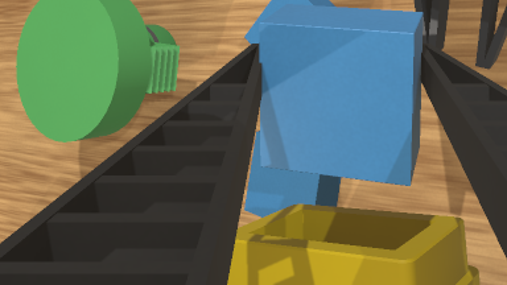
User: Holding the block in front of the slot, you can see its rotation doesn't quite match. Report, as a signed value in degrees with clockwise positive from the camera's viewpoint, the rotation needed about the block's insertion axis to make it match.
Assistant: +15 degrees
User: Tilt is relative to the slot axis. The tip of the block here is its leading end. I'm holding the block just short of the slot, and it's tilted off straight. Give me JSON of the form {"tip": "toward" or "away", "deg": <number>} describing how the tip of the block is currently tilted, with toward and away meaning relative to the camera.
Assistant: {"tip": "away", "deg": 17}
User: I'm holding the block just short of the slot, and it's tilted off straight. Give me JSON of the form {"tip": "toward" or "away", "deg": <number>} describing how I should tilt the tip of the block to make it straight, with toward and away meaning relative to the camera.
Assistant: {"tip": "toward", "deg": 17}
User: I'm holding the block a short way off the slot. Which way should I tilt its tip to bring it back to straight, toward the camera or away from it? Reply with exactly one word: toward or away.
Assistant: toward
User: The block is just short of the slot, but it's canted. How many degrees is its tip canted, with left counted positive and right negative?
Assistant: +4°
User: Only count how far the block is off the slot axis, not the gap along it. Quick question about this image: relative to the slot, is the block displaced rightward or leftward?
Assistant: It's displaced rightward.
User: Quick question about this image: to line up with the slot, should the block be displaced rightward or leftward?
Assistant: It should be displaced leftward.
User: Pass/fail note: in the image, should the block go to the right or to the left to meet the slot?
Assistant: To the left
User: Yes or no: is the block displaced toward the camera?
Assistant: Yes
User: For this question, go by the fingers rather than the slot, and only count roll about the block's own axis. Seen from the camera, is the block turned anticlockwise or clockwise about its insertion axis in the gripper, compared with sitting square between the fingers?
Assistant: Clockwise
